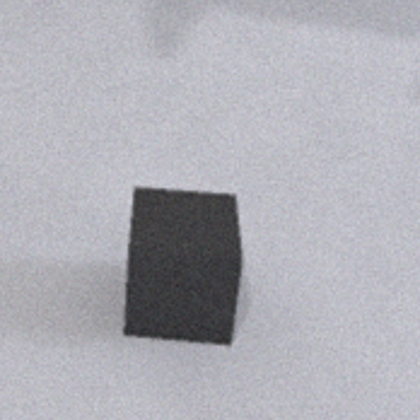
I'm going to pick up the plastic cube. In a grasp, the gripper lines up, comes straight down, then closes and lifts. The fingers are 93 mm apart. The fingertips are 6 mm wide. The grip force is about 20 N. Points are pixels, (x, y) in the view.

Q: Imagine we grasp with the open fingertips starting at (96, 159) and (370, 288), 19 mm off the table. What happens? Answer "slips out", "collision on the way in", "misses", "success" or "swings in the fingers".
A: slips out
